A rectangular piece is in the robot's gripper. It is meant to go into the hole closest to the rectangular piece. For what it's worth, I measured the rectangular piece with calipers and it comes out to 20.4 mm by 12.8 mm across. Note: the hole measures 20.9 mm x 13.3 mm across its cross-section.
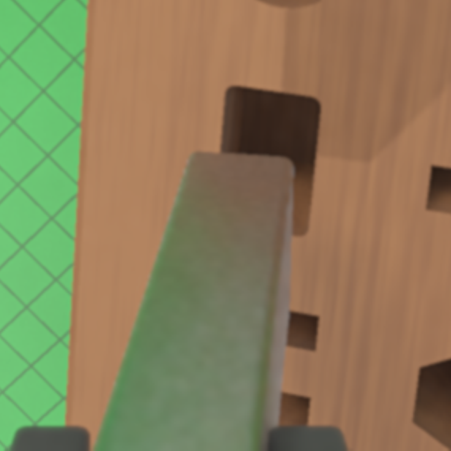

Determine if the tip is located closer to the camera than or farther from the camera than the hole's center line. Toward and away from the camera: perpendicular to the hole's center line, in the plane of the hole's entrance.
farther

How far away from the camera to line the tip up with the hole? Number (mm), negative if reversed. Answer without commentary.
-1

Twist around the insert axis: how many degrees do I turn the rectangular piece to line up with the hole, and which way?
4°, clockwise

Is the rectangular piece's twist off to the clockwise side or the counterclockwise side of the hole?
counterclockwise

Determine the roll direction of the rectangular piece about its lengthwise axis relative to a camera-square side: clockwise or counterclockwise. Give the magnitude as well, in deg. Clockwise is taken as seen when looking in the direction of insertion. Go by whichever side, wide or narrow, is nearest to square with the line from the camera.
9 deg counterclockwise

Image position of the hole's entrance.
[266, 161]

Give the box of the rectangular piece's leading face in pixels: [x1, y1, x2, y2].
[188, 149, 293, 309]

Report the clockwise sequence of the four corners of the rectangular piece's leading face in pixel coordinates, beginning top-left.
[188, 149], [293, 156], [290, 309], [188, 299]

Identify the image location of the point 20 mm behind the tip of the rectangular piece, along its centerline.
[220, 325]

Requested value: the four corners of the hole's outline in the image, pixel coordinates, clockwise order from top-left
[225, 83], [322, 97], [307, 238], [213, 222]

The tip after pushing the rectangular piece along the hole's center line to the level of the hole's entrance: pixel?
[259, 168]

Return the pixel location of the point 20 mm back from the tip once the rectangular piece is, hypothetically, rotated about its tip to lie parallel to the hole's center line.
[210, 323]
